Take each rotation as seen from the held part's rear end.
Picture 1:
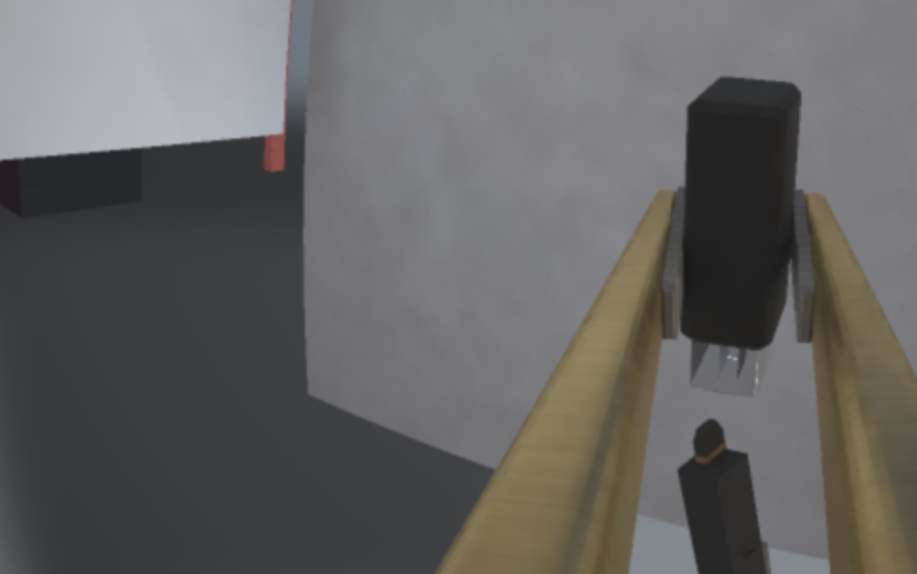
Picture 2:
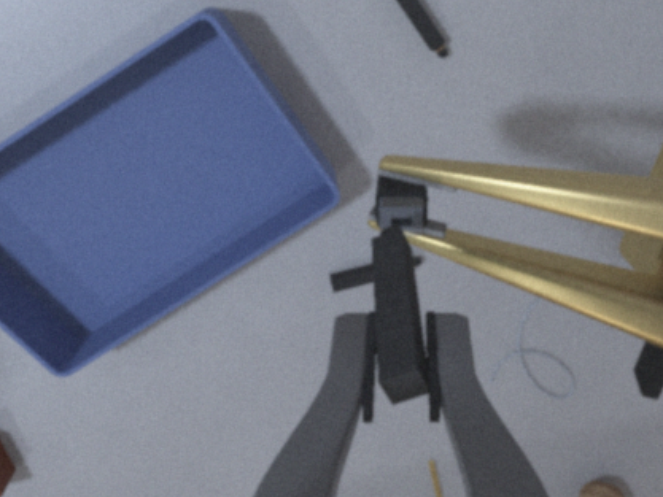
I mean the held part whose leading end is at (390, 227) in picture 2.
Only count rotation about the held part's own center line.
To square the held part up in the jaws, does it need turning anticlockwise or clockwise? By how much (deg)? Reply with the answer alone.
Clockwise, 21.6°

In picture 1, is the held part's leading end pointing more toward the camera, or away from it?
Toward

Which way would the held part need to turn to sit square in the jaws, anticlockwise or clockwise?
Clockwise
